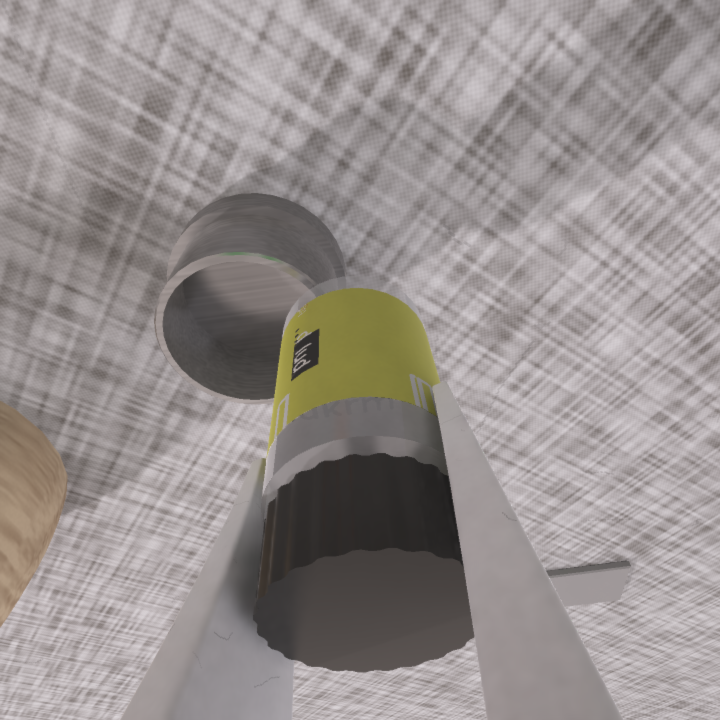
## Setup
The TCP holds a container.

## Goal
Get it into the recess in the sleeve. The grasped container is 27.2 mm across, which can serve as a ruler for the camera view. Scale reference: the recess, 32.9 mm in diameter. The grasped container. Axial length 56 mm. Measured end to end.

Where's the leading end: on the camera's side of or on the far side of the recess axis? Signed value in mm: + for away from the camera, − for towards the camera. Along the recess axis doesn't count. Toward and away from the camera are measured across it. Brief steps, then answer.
Leading end at (353, 333), recess at (248, 337)
Gap along the axis ≈ 1.4 mm
Pushed straight in, it lands at (353, 329)
Its miss has a component of 15.9 px towards the camera
Scale that way ≈ 4.18 px/mm
Offset = 15.9 / 4.18 = 3.8 mm
=> -3.8
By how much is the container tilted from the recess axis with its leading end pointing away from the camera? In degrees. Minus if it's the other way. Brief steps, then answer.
If it were straight, the container would be seen about 34° from end-on
It's seen about 33° from end-on
Its back end leans 34 - 33 = 1° towards the camera, so its leading end points away from the camera
=> 1
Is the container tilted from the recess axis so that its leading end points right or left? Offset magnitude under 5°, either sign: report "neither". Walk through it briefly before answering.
Leading end at (353, 333)
50 mm back along its center line: (371, 566)
If it were straight, that would be at (370, 569)
The difference has a component of 0.6 px left
At about 8.39 px/mm, that's 0.6 / 8.39 = 0.1 mm
Its back end leans asin(0.1 / 50) = 0° that way
=> neither
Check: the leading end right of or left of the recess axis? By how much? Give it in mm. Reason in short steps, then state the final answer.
Leading end at (353, 333), recess at (248, 337)
Gap along the axis ≈ 1.4 mm
Pushed straight in, it lands at (353, 329)
Its miss has a component of 103.6 px right
Scale that way ≈ 5.07 px/mm
Offset = 103.6 / 5.07 = 20.4 mm
=> Right, 20.4 mm
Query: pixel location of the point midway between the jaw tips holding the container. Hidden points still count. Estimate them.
(362, 446)
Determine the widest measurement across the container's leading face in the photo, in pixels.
118 px
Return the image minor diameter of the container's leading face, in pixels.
98 px
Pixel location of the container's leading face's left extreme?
(294, 329)
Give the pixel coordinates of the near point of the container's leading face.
(361, 281)
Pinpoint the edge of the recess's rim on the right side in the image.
(331, 344)
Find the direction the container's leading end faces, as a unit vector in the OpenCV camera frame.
[-0.05, -0.59, 0.80]
